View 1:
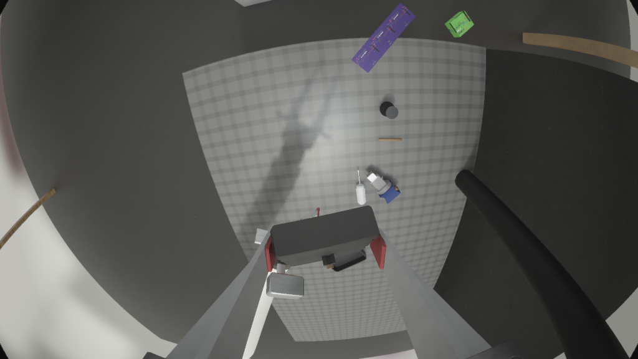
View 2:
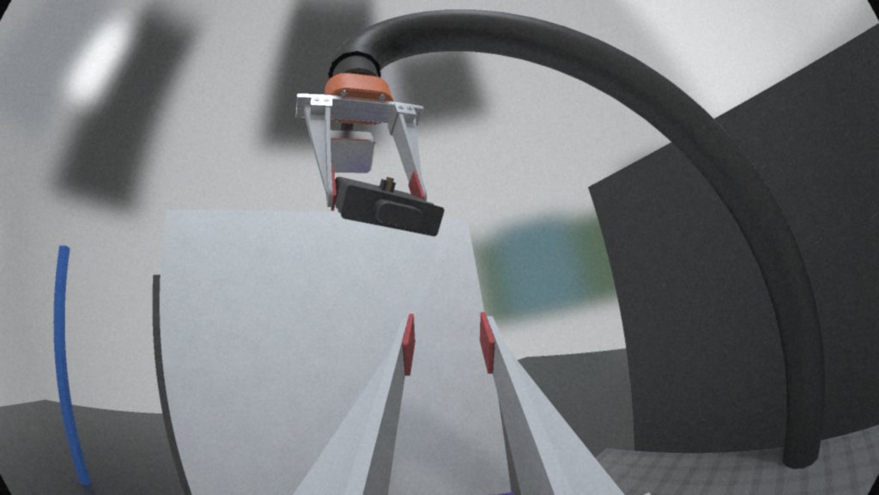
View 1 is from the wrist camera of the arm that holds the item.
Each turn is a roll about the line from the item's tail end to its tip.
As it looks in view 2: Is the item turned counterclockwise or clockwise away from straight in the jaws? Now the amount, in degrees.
11 deg clockwise

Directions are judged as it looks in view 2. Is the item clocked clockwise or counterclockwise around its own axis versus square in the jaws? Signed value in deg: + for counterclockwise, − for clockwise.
-11

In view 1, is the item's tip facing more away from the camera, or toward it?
Away

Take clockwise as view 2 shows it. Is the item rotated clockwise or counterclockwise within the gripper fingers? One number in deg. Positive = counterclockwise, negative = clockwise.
-11

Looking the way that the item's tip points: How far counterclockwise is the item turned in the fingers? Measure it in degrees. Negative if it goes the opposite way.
11
